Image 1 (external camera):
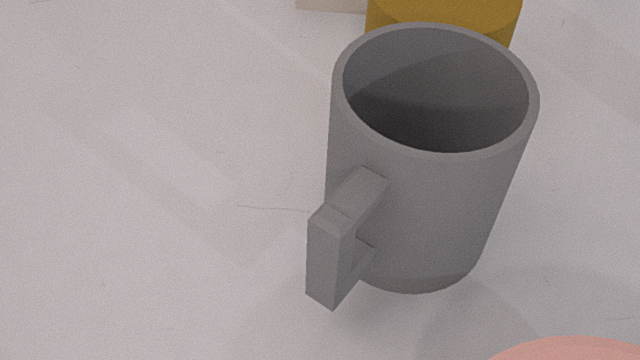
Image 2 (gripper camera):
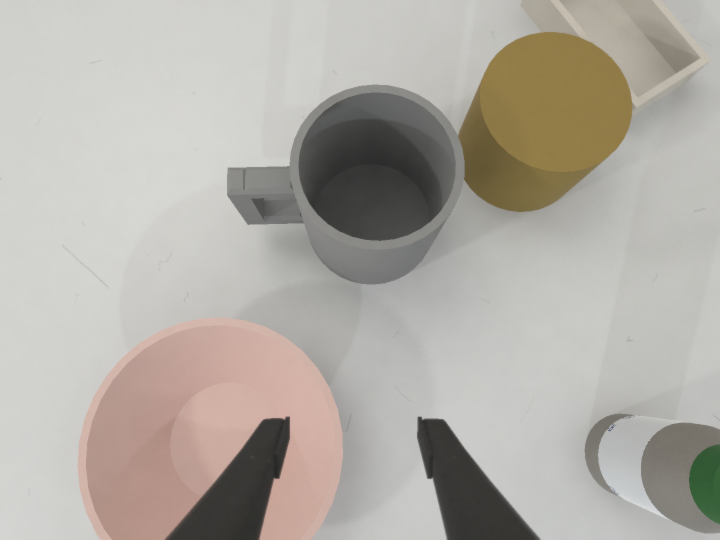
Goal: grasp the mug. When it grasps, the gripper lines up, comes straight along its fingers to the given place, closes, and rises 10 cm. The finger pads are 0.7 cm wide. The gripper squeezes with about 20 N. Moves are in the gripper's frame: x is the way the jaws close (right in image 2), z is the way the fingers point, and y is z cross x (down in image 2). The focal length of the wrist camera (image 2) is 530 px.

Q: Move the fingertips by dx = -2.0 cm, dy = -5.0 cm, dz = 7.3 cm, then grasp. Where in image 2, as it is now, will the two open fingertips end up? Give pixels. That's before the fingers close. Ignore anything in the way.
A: [260, 231] and [349, 231]

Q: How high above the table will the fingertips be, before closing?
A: 6.6 cm

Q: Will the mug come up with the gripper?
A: No.
